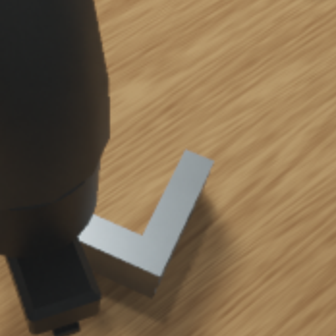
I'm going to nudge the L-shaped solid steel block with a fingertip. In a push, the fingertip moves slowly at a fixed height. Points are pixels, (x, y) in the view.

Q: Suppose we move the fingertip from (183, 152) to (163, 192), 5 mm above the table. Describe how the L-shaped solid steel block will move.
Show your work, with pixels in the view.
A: In the view, it goes mostly down.
The center of mass is at (136, 230). Projected to the push's height, it's at (134, 239).
The push's line passes through the center of mass.
Pushing down, through the center of mass, slides it with almost no turn.
Answer: It slides along with almost no turn.
